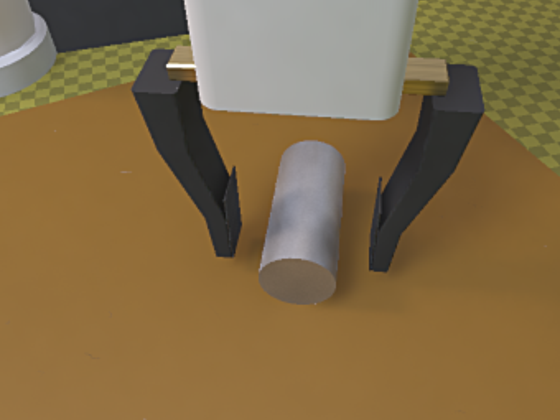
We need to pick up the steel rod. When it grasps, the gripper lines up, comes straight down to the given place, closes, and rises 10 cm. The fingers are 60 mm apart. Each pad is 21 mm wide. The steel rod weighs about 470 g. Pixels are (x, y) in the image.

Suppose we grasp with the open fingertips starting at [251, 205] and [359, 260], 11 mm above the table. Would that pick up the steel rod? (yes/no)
yes
